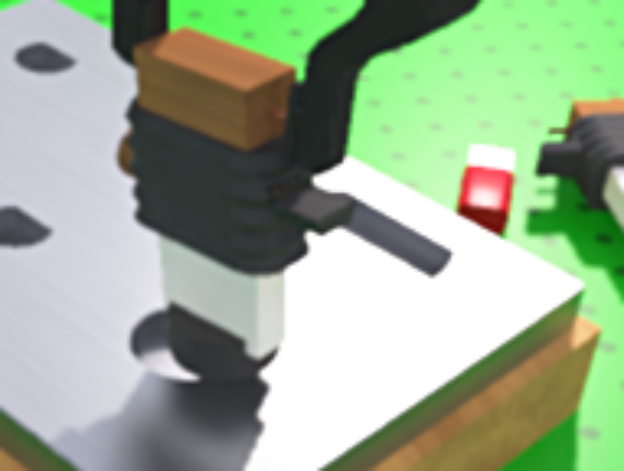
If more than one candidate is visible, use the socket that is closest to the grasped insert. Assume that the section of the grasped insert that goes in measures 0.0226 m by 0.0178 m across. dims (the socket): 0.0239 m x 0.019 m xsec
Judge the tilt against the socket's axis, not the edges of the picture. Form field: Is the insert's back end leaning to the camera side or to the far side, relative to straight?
The back end leans 4° to the far side.

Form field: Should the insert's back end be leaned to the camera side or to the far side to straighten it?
The back end should be leaned 4° to the camera side.

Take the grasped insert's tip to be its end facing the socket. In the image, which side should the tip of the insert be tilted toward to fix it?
Left

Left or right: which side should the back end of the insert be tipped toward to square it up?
Right

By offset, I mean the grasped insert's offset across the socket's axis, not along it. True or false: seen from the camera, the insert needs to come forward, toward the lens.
False

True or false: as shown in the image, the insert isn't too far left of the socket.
True

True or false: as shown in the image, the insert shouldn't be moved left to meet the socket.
False
